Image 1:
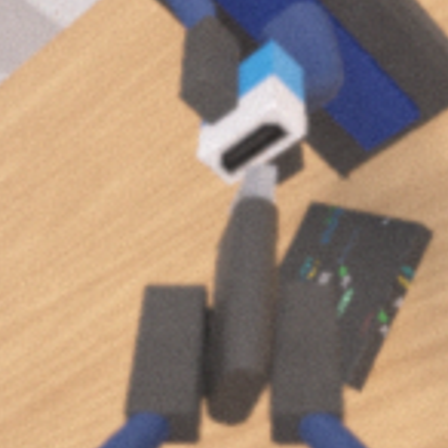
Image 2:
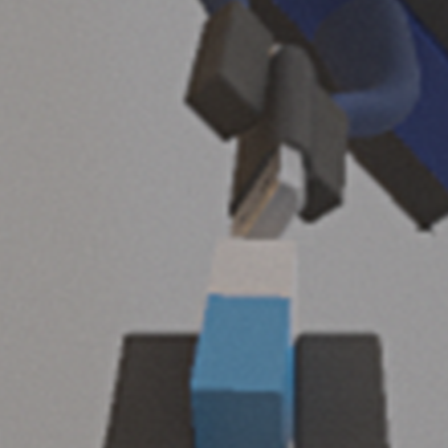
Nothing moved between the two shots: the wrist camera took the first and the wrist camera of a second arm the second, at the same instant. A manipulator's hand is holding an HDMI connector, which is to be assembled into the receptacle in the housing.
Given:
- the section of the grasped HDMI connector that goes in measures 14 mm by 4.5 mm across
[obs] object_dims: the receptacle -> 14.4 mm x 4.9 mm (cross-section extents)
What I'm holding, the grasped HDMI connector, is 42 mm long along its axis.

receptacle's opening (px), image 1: (250, 146)
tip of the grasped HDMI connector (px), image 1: (249, 192)
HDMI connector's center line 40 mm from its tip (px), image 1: (237, 386)
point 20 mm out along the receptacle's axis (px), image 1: (249, 214)
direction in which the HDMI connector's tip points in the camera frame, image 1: [0.08, -0.64, 0.76]
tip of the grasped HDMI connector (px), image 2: (268, 227)
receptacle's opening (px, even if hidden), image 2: (259, 298)
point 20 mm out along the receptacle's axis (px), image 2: (271, 198)
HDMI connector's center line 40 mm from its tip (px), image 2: (277, 86)
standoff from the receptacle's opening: 14 mm
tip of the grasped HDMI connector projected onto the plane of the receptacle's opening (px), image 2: (259, 298)
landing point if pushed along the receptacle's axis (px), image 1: (251, 146)
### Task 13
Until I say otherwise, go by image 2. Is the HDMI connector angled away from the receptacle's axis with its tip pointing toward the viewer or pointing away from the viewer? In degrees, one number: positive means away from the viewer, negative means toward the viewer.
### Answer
-4
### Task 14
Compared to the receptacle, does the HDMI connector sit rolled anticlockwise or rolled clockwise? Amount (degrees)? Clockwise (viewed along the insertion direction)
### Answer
anticlockwise, 31°
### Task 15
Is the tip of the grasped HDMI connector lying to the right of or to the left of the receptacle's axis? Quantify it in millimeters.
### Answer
0 mm
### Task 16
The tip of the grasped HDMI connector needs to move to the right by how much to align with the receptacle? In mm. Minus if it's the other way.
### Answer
0
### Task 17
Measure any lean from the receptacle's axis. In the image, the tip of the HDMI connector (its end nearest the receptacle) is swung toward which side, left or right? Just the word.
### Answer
right
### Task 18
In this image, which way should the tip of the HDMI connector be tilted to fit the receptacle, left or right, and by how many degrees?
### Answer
Left, 2 degrees
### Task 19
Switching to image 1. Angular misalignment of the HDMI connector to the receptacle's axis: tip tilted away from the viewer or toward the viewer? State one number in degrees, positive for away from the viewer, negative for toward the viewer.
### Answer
-4
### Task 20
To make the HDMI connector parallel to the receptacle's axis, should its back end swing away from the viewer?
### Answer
no
